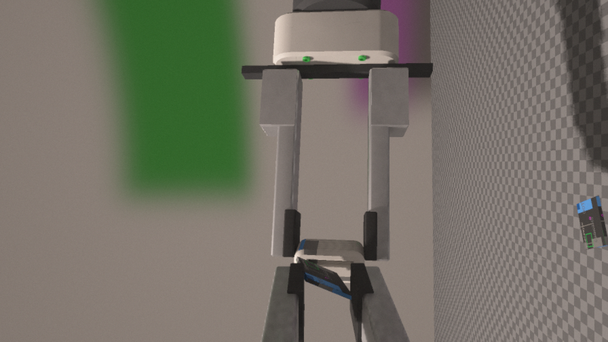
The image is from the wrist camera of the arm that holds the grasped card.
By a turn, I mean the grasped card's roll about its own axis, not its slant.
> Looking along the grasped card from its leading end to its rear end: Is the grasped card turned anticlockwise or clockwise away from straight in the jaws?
Anticlockwise
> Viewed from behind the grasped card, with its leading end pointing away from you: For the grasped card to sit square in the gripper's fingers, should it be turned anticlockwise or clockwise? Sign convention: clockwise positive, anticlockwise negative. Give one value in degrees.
-26
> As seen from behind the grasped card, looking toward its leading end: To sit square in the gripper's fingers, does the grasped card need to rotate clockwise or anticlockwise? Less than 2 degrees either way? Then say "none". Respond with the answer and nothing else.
Anticlockwise
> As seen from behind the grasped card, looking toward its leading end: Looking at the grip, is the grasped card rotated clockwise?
Yes
